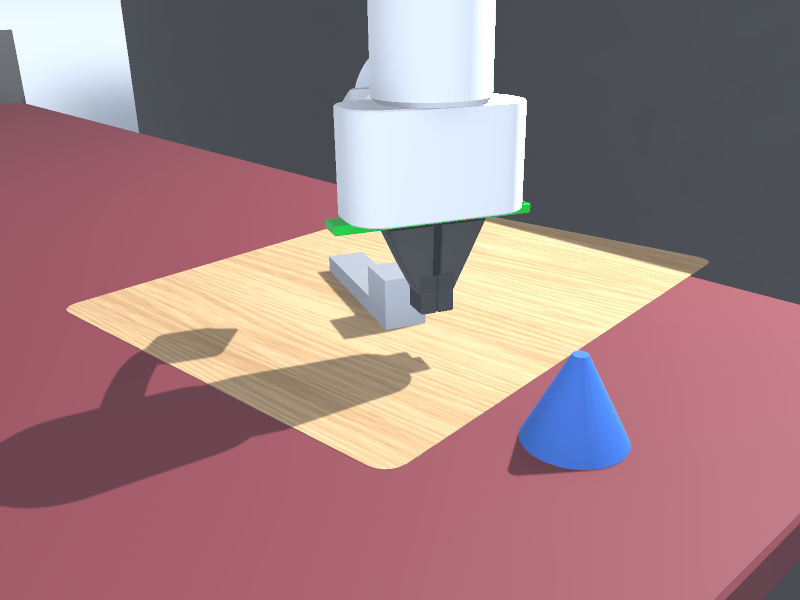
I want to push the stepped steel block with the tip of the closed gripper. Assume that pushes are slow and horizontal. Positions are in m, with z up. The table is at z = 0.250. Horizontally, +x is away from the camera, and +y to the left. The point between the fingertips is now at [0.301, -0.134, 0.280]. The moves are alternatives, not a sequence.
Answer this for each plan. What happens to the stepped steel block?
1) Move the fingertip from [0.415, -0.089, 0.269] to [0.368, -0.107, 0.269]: It slides along with almost no turn.
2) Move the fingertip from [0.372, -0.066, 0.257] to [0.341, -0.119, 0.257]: It slides, and turns counterclockwise by about 35° (seen from above).
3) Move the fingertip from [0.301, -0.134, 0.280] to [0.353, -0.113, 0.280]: It slides along with almost no turn.
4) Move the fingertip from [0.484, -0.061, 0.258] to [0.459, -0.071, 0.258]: It slides along with almost no turn.
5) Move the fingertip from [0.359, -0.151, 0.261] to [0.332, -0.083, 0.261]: It slides, and turns clockwise by about 45° (seen from above).
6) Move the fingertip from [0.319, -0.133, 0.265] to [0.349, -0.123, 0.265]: It slides along with almost no turn.
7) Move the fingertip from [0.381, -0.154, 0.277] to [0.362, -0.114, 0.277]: It slides, and turns clockwise by about 20° (seen from above).
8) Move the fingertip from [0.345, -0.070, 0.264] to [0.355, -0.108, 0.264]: It slides, and turns counterclockwise by about 20° (seen from above).
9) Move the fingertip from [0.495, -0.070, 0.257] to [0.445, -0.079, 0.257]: It slides along with almost no turn.
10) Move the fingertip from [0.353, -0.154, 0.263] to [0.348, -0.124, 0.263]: It slides, and turns clockwise by about 15° (seen from above).
